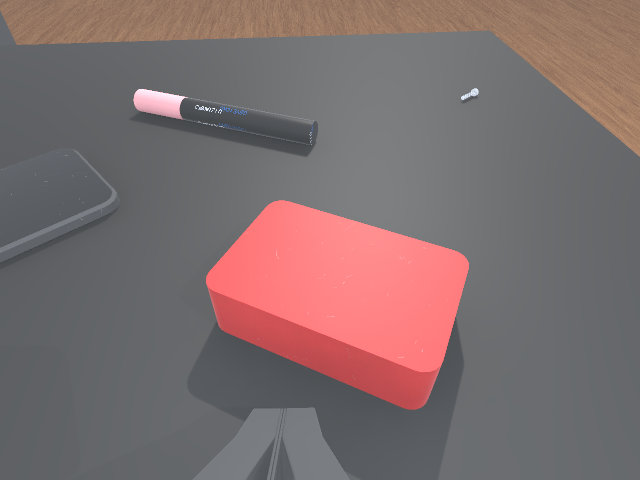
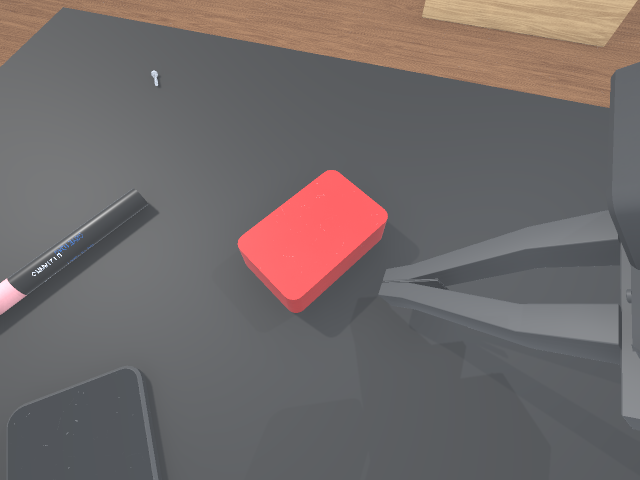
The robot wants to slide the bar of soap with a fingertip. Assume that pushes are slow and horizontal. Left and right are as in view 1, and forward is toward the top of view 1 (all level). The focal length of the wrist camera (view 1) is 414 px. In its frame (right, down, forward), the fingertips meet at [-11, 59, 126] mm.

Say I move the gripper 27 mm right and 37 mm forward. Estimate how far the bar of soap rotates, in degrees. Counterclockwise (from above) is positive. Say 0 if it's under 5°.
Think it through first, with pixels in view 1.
The push goes from [284, 433] to [362, 329].
In view 1, it goes mostly up.
The center of mass is at [338, 291]. Projected to the push's height, it's at [339, 283].
The push's line passes right of the center of mass.
Pushing up, right of the center of mass, turns it counterclockwise.
Answer: 18

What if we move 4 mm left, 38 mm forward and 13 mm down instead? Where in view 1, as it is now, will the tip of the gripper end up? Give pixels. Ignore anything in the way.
[280, 347]

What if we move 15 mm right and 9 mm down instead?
[333, 444]

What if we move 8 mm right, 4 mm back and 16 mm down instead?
[311, 464]
